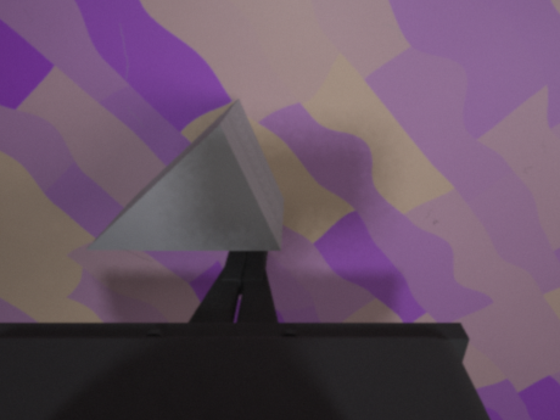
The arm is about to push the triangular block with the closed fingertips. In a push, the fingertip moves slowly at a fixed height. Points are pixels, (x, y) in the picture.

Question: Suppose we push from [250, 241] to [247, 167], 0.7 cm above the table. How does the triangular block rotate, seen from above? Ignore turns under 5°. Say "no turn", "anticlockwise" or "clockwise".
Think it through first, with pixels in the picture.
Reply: In the picture, it goes mostly up.
The center of mass is at [207, 187]. Projected to the push's height, it's at [213, 175].
The push's line passes right of the center of mass.
Pushing up, right of the center of mass, turns it counterclockwise.
Answer: anticlockwise
